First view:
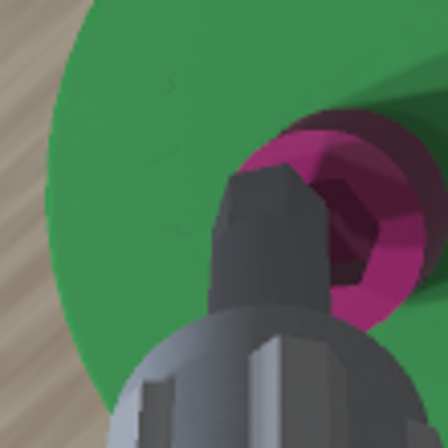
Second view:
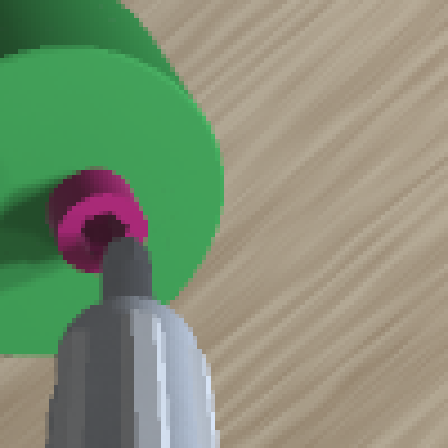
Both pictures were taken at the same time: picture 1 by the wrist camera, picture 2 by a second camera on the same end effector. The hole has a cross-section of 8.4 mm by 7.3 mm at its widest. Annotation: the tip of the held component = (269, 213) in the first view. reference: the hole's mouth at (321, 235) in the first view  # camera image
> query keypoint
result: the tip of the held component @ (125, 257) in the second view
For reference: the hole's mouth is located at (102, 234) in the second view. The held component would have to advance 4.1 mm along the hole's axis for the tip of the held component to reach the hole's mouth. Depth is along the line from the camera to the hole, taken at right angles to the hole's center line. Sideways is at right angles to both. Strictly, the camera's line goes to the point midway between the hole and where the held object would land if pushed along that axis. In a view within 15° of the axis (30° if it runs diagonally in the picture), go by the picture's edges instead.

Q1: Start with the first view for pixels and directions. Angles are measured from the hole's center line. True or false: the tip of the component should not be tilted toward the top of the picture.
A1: True
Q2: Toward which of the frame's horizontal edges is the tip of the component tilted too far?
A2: Toward the top edge
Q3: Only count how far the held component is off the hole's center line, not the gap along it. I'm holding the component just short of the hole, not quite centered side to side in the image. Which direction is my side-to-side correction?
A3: Rightward.
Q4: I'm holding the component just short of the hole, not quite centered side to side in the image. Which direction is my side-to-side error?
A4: Leftward.
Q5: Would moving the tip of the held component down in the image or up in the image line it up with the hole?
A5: down
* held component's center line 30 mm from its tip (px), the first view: (269, 394)
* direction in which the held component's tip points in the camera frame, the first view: [0.01, -0.51, 0.86]
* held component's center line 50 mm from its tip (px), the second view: (128, 399)
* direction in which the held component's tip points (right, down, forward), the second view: [0.01, -0.51, 0.86]
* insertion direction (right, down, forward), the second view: [-0.22, -0.63, 0.75]
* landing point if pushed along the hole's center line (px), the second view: (119, 244)
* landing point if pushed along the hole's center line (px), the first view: (283, 201)
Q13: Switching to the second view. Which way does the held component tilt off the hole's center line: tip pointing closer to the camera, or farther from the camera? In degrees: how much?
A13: farther, 14 deg
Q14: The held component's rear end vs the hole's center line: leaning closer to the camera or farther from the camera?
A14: closer
